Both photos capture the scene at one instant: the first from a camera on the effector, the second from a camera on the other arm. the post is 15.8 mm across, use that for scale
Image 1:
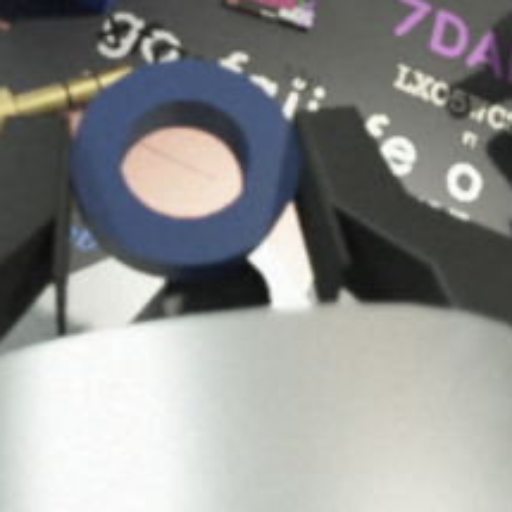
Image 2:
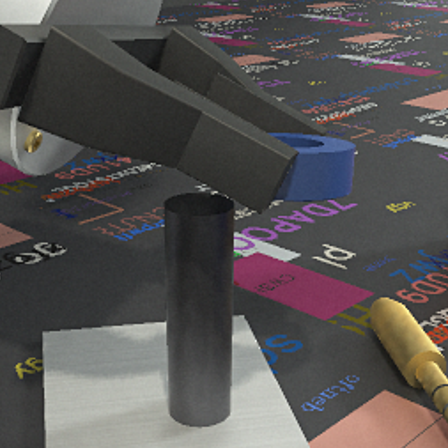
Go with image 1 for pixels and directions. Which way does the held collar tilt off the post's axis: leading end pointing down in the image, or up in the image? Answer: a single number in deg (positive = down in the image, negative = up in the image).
-0.5
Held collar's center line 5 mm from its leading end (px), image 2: (282, 164)
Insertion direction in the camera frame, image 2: [-0.01, 0.88, 0.47]
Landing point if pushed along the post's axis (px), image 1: (175, 190)

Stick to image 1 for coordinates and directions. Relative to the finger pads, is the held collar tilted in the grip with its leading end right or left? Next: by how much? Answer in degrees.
0.0°
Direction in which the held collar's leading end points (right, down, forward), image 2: [-0.04, 0.93, 0.35]

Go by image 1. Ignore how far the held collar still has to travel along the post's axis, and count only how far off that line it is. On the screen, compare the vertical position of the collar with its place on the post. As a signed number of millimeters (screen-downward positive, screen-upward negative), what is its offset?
-17 mm

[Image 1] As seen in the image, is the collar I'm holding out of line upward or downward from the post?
upward
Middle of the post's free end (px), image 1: (219, 299)

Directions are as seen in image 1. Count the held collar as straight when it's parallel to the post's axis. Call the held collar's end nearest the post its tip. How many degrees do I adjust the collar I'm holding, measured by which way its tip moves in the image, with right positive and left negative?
-7.2°

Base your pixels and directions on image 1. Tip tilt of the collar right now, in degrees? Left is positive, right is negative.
-7.2°

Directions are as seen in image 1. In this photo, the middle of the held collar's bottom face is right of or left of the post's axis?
Left

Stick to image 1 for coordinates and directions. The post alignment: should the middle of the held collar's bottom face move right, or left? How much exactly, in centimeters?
0.6 cm right
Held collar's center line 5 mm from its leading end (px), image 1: (183, 169)
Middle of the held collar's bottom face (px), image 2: (281, 187)
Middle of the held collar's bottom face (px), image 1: (180, 181)
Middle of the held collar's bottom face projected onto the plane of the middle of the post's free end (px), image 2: (280, 203)
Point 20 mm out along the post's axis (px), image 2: (198, 113)
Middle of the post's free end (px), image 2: (199, 204)

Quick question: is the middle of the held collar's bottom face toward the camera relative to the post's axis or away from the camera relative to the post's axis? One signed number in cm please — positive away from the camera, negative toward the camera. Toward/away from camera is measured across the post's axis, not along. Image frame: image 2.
0.1

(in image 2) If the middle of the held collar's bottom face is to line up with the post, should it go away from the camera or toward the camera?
Toward

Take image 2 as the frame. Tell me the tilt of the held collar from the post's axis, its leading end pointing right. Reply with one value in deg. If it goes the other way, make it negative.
-1.2

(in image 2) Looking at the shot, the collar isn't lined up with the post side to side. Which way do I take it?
Left

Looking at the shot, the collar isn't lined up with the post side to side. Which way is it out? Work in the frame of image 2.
Right
